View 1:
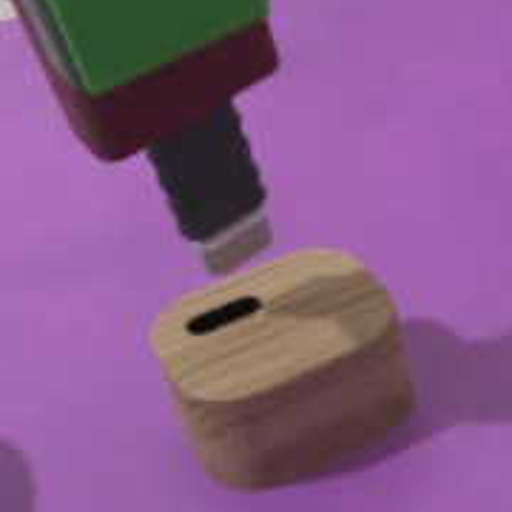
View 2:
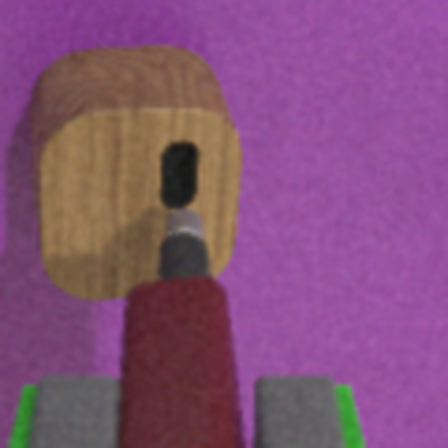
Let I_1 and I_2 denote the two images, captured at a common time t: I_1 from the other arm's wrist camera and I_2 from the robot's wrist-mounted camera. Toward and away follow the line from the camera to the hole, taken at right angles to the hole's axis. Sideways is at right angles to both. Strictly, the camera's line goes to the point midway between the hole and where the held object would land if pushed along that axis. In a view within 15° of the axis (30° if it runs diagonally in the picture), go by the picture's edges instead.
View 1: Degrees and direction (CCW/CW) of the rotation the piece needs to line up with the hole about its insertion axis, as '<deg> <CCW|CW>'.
9 CW

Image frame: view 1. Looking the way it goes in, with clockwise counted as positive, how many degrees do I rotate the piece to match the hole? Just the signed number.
+9

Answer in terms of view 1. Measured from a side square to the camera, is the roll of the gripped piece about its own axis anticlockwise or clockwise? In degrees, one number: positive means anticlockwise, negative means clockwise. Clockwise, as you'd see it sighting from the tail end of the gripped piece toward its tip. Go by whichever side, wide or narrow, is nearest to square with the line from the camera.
19

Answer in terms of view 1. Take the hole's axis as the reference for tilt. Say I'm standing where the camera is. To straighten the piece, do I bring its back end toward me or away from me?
Away

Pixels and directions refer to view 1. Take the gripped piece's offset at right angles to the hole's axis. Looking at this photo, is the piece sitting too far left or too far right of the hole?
It's sitting too far right.

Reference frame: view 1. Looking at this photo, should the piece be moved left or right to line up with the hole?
It should be moved left.

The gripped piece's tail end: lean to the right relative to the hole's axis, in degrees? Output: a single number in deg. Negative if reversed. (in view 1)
-4

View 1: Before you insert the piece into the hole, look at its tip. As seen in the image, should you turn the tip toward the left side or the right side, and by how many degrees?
The left side, 4 degrees
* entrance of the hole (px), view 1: (224, 315)
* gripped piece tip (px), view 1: (239, 252)
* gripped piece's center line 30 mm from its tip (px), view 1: (176, 90)
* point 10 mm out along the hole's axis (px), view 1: (207, 259)
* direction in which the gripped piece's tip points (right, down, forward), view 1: [0.09, 0.68, 0.73]
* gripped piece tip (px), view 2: (186, 242)
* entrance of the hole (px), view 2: (179, 175)
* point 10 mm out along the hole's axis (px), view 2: (191, 218)
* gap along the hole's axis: 9.2 mm
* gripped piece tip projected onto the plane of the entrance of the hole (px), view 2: (176, 202)
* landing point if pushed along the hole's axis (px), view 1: (253, 304)
